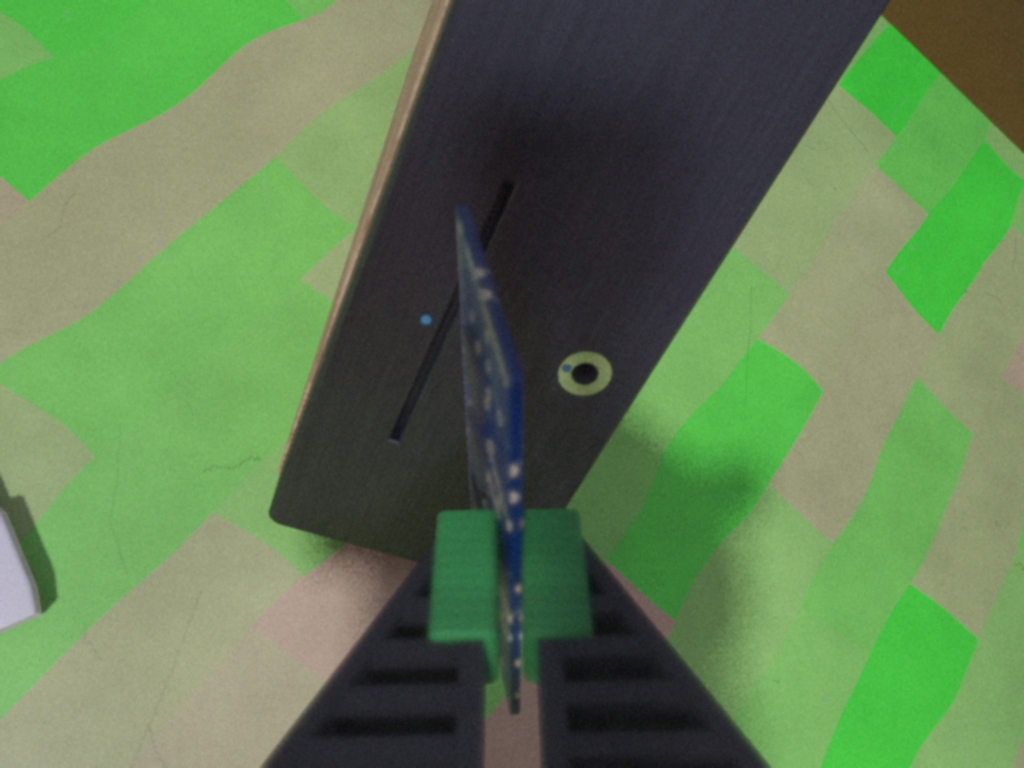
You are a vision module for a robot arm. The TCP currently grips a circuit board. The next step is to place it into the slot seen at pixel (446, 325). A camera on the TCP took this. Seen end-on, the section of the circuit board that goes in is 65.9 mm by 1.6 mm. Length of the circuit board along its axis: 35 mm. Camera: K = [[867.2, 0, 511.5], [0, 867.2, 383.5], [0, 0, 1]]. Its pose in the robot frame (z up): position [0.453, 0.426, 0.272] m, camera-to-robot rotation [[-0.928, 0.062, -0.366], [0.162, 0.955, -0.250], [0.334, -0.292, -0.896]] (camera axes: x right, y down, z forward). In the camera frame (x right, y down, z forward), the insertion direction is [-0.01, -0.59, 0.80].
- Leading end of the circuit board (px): x=470, y=396
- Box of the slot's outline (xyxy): [390, 185, 514, 440]
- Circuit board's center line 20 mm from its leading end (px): x=493, y=493
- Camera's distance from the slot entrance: 17.7 cm
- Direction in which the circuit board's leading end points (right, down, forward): [-0.20, -0.65, 0.74]
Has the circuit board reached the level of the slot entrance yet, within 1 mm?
No
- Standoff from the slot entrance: 0.044 m
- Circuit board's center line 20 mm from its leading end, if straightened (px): x=466, y=486
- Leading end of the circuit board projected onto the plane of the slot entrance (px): x=475, y=259
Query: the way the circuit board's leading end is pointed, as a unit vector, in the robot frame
[-0.13, -0.83, -0.54]
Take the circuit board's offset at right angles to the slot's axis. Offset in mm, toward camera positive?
16 mm
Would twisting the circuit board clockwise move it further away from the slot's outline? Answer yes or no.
No
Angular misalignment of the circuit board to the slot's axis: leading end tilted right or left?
Left
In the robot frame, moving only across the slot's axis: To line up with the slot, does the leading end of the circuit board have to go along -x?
No
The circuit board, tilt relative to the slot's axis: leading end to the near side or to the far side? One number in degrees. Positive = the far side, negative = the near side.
-4
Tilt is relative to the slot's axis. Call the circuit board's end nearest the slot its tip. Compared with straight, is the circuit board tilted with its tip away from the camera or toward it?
It's tilted with its tip toward the camera.
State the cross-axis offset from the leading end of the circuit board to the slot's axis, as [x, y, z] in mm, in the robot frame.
[3.4, 8.4, -13.7]
